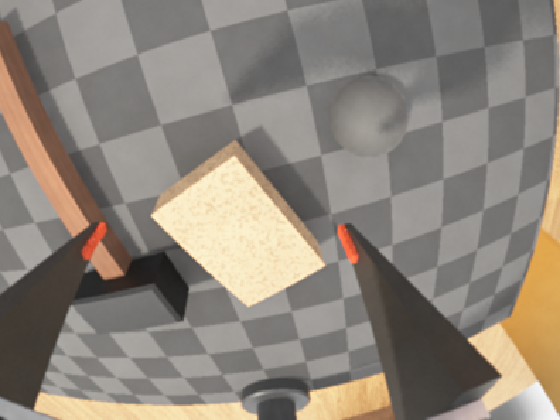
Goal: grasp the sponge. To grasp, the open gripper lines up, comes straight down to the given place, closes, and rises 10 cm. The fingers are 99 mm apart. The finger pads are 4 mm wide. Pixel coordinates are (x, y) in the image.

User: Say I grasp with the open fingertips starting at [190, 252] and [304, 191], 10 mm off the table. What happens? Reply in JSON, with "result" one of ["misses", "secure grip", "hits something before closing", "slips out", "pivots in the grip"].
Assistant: {"result": "secure grip"}
